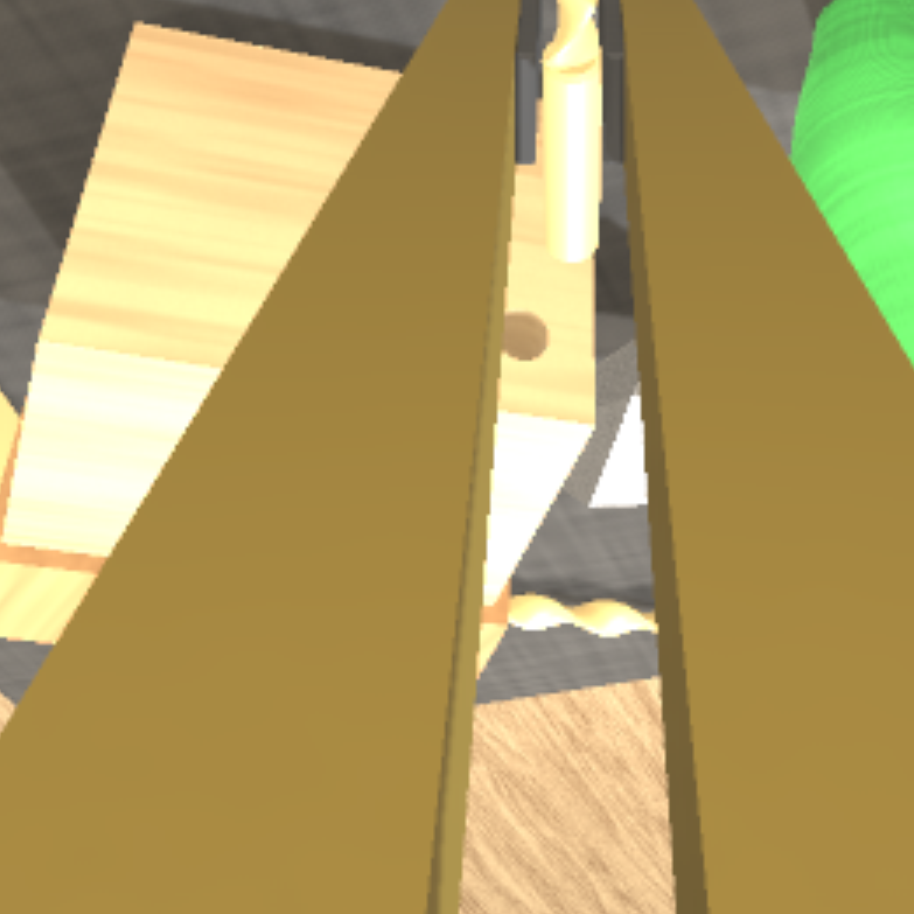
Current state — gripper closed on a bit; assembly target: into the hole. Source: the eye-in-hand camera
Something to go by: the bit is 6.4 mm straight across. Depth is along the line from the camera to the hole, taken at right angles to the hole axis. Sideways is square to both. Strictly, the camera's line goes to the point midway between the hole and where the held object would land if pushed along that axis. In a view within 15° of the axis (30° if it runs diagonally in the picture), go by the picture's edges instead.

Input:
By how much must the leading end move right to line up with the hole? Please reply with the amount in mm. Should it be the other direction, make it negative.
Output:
-0.4

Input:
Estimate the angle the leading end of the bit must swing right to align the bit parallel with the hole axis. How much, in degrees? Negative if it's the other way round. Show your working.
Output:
Leading end at [571, 240]
30 mm back along its center line: [572, 76]
If it were straight, that would be at [652, 75]
The difference has a component of 71.1 px left
At about 9.53 px/mm, that's 71.1 / 9.53 = 7.5 mm
Its rear end leans asin(7.5 / 30) = 14° that way, so its leading end points right
Answer: -14

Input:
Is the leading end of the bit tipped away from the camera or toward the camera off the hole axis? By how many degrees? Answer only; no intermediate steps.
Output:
away, 9°

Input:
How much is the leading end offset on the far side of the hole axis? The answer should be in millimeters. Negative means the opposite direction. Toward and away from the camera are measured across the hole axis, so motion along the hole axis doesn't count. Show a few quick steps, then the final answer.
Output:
Leading end at [571, 240], hole at [521, 334]
Gap along the axis ≈ 21.2 mm
Pushed straight in, it lands at [522, 340]
Its miss has a component of 5.6 px toward the camera
Scale that way ≈ 7.1 px/mm
Offset = 5.6 / 7.1 = 0.8 mm
Answer: -0.8
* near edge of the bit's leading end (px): [563, 259]
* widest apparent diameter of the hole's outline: 57 px
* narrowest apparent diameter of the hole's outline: 49 px
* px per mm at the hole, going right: 8.1
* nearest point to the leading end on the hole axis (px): [570, 234]
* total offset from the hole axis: 0.9 mm
